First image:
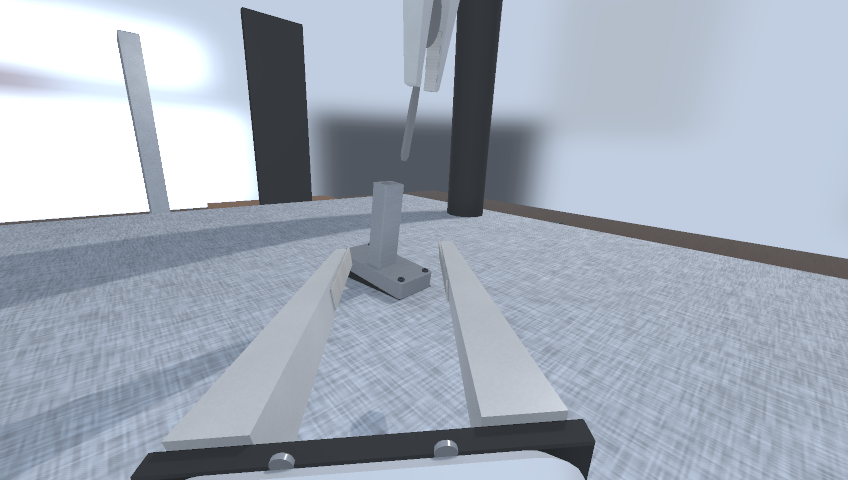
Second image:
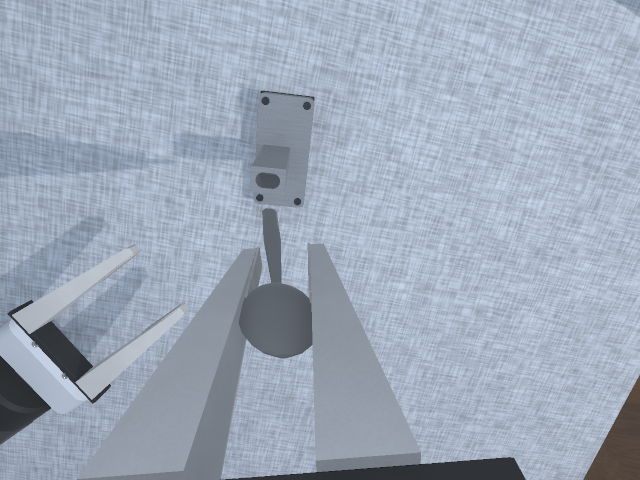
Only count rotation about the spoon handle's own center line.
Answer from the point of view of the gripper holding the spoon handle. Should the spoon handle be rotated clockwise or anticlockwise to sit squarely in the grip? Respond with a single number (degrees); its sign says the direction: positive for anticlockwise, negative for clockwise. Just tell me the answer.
11
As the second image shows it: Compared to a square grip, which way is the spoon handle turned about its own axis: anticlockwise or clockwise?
clockwise
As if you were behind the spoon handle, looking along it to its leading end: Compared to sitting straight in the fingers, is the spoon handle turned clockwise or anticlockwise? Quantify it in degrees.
clockwise, 11°
